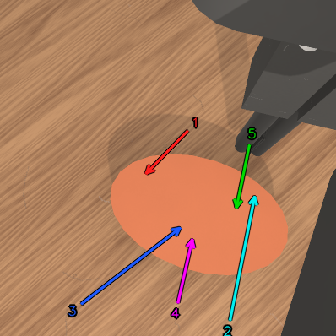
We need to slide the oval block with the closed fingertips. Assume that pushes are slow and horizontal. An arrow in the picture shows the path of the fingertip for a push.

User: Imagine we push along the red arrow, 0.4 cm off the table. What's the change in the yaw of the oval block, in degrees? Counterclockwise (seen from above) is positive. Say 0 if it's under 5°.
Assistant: 19
